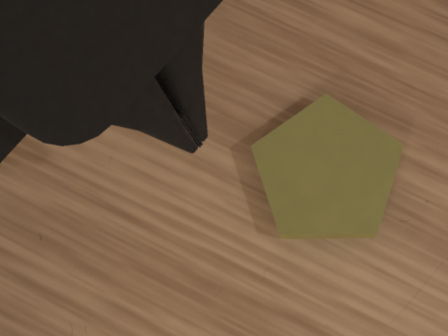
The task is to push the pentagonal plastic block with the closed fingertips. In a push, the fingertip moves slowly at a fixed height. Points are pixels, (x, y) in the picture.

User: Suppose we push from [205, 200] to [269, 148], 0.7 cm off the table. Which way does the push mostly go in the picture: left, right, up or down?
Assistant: right

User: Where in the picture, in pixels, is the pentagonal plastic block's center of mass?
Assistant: [327, 173]

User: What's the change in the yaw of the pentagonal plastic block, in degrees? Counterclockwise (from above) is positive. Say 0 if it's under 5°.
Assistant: -15
